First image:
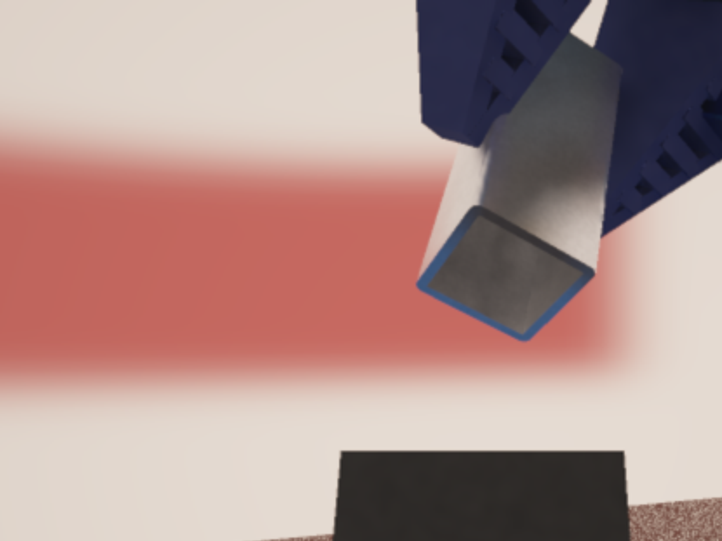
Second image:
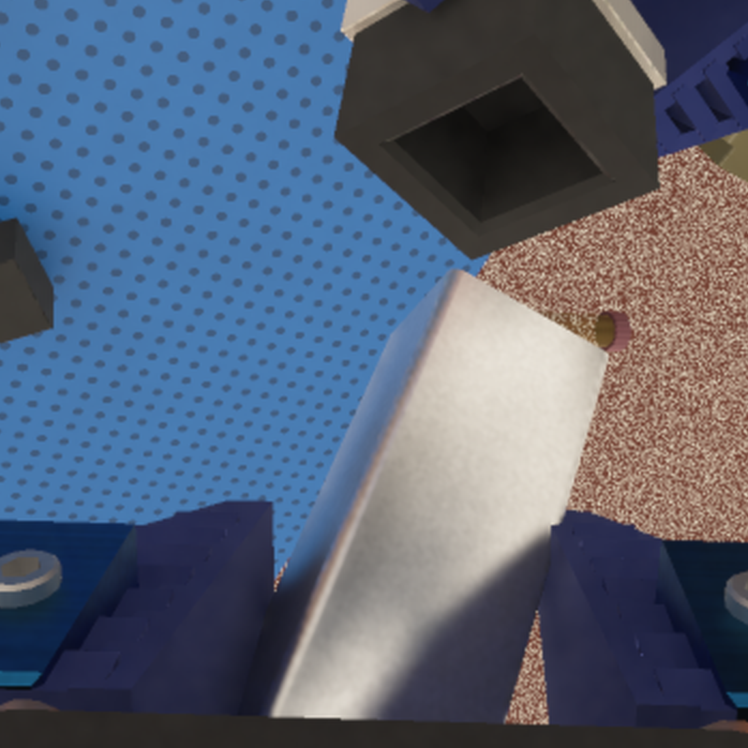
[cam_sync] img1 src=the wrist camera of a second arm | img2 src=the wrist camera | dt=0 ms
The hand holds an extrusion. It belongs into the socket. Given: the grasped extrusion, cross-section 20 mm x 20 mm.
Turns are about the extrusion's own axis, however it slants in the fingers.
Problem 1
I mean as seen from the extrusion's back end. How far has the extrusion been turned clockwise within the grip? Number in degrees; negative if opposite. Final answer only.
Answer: 23

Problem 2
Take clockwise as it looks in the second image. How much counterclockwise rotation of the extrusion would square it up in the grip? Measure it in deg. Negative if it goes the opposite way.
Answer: 23
